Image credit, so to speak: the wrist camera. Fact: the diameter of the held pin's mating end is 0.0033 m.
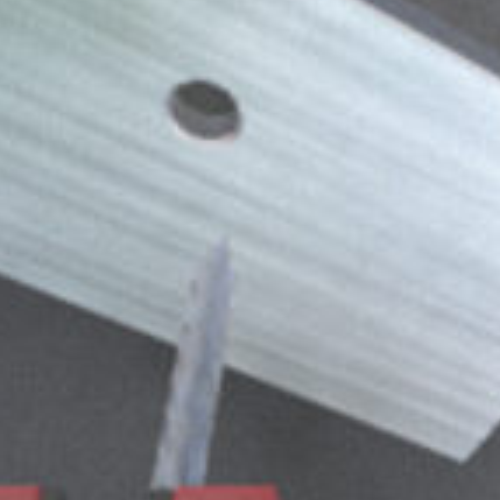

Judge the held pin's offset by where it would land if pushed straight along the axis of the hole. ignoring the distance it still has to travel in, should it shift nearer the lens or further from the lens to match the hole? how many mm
further from the lens, 3 mm
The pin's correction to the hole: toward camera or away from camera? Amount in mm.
Away from camera, 3 mm.
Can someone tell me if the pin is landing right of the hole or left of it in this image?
It's landing right of it.
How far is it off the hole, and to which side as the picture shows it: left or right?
3 mm to the right
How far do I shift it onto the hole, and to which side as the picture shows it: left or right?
3 mm to the left
